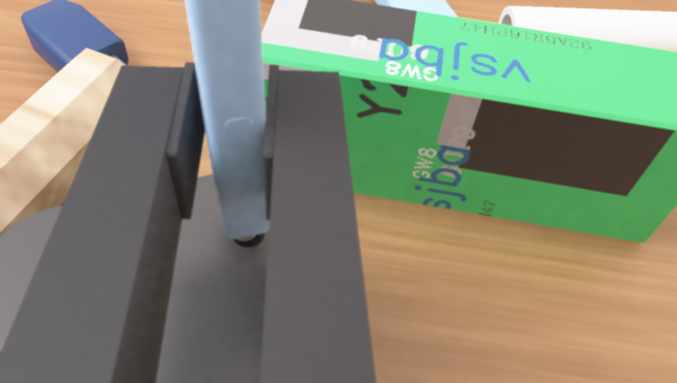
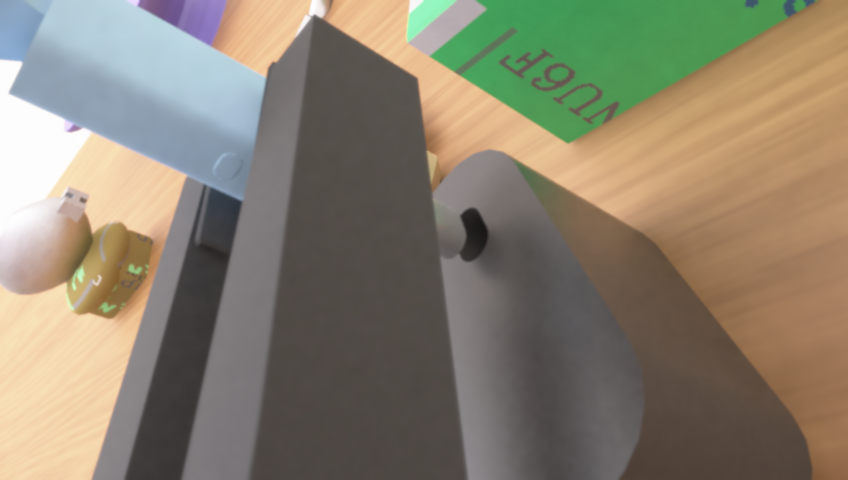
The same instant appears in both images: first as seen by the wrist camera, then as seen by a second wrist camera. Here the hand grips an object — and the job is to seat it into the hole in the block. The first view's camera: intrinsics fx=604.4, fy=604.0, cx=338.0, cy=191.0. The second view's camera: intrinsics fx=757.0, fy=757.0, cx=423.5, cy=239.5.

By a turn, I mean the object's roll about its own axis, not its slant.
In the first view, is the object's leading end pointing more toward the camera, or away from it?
away
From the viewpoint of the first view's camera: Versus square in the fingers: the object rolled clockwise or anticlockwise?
anticlockwise
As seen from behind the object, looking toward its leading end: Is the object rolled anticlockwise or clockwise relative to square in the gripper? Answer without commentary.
anticlockwise
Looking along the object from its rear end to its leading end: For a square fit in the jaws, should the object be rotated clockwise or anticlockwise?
clockwise
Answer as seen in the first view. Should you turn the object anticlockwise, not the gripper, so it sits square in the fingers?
no
